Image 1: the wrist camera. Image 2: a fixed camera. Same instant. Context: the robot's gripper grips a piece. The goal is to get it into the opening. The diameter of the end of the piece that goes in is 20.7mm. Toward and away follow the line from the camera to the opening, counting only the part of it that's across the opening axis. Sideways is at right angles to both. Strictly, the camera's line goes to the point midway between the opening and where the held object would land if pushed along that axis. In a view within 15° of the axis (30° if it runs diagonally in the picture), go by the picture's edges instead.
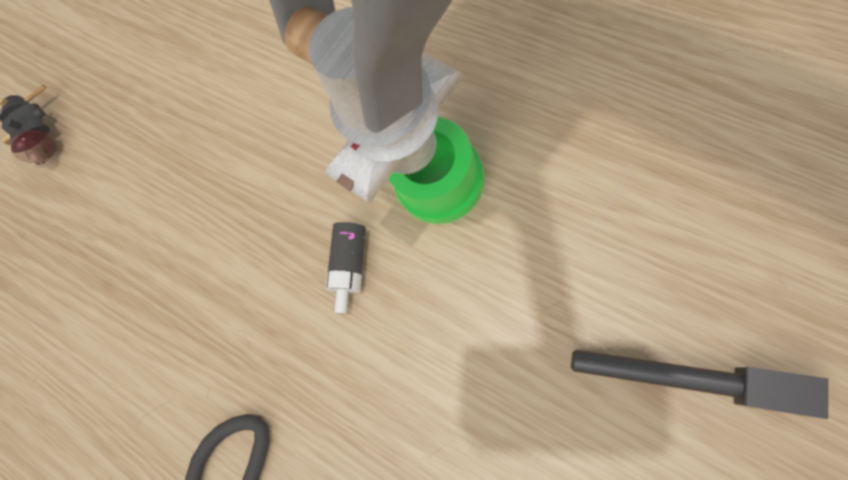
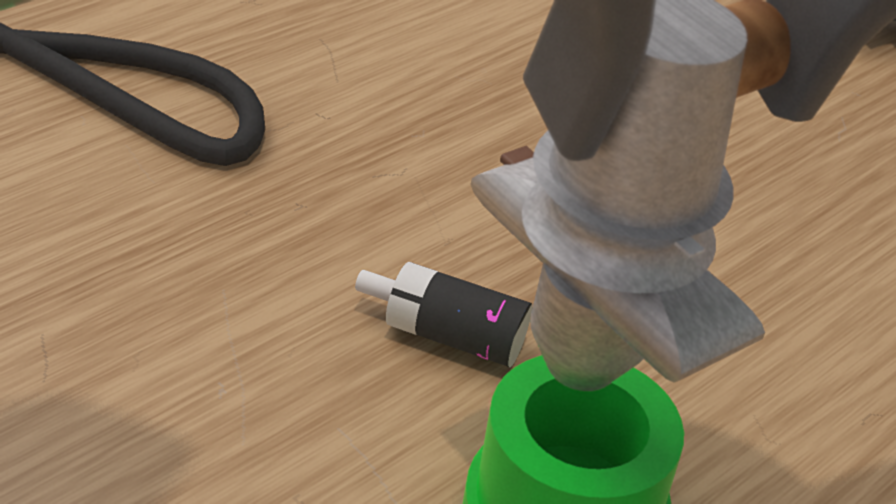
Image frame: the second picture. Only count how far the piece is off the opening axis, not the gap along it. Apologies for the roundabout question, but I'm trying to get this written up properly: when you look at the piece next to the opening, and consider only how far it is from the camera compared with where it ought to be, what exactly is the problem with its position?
It's too far from the camera

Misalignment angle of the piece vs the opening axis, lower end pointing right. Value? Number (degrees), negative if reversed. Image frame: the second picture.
-1.8

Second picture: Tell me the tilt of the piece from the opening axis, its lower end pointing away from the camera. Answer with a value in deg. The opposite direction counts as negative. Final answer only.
0.2

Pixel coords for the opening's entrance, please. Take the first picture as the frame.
(426, 157)

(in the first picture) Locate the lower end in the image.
(413, 156)

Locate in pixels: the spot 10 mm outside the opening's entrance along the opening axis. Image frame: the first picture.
(420, 146)

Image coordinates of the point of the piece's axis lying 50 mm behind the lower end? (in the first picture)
(370, 83)

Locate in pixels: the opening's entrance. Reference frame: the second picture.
(587, 420)

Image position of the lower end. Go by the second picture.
(580, 365)

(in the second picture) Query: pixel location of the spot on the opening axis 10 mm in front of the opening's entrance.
(596, 380)

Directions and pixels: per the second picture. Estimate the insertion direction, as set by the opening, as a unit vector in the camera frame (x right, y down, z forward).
[-0.10, 0.76, 0.64]

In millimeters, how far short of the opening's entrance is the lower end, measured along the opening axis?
9.5 mm

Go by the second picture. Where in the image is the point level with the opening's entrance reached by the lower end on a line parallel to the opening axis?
(572, 403)

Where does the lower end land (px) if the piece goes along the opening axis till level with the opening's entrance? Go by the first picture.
(419, 166)

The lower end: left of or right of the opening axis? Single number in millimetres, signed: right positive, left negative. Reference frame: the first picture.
-4.2

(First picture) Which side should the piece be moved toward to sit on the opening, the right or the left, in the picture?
right

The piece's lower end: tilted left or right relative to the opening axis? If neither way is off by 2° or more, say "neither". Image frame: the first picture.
neither

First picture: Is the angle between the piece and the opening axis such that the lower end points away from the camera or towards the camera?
towards

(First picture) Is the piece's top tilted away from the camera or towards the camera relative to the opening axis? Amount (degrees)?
away, 1.5°
